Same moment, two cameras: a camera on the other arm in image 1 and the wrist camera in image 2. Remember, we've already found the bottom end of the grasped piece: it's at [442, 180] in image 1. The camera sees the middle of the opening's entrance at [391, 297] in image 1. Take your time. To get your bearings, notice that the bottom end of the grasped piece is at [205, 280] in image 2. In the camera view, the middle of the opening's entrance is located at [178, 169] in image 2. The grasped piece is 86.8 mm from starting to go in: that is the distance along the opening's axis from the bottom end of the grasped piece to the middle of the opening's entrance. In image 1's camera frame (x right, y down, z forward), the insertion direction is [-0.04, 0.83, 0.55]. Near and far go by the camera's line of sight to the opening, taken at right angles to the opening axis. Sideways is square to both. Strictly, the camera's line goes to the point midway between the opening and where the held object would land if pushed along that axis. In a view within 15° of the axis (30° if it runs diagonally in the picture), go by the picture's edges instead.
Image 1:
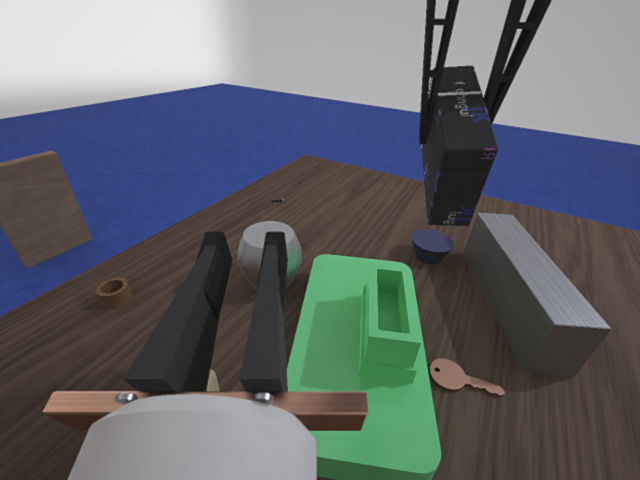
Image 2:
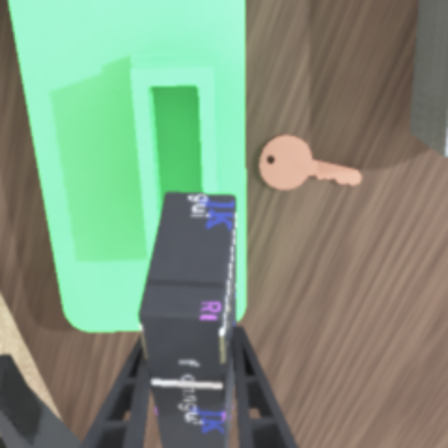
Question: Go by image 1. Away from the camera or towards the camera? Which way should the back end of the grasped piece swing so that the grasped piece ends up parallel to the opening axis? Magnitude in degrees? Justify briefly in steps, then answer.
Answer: If it were straight, the grasped piece would be seen about 69° from end-on
It's seen about 48° from end-on
Its back end leans 69 - 48 = 21° towards the camera, so its leading end points away from the camera
Answer: Away, 21 deg
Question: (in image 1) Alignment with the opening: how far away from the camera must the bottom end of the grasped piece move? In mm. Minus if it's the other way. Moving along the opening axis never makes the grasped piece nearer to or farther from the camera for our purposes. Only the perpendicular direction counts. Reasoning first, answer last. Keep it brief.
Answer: Image 1: leading end at [442, 180], opening at [391, 297]
Image 2: leading end at [205, 280], opening at [178, 169]
Let g be the gap along the axis, d the offset away from image 1's camera, and s the offset to the right in image 1
s ≈ 11.9 mm
In image 1 it looks 60.1 mm out along the axis: 0.75 g + 0.67 d - 0.02 s = 60.1
In image 2 it looks 26.7 mm out along the axis: 0.23 g - 0.97 d + 0.01 s = 26.7
Solving: g = 86.6 mm, d = -6.9 mm
Answer: 6.9
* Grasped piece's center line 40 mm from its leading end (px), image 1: [460, 103]
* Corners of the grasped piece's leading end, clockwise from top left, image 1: [422, 144], [453, 143], [467, 225], [428, 224]
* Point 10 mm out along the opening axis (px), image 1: [394, 286]
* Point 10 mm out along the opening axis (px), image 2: [177, 176]
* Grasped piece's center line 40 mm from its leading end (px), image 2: [188, 398]
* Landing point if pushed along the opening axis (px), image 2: [205, 192]
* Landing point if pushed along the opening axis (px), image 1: [408, 309]
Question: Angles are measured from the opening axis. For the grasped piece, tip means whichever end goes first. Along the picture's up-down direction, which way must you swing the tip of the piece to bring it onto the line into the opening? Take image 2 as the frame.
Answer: Downward
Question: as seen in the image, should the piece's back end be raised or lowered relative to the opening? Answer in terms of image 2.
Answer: it should be raised.
